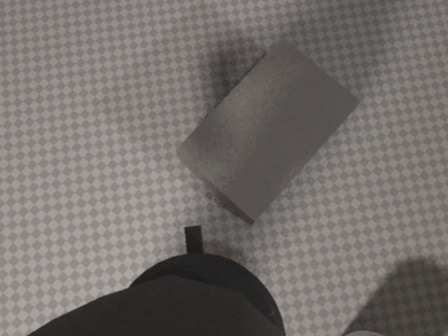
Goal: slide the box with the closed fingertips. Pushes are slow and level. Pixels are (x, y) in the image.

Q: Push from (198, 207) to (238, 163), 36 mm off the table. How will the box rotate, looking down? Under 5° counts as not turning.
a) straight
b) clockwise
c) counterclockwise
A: a
